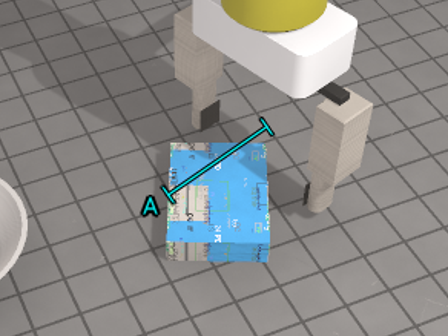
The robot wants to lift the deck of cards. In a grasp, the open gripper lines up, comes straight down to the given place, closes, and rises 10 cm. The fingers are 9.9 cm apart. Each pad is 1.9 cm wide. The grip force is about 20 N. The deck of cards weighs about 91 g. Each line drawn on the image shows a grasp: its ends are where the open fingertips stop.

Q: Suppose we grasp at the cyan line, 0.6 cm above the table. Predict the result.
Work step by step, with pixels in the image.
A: Open fingertips: (168, 194) and (266, 126)
Way in: a finger hits the deck of cards at (169, 183).
Answer: A finger hits the deck of cards on the way in.
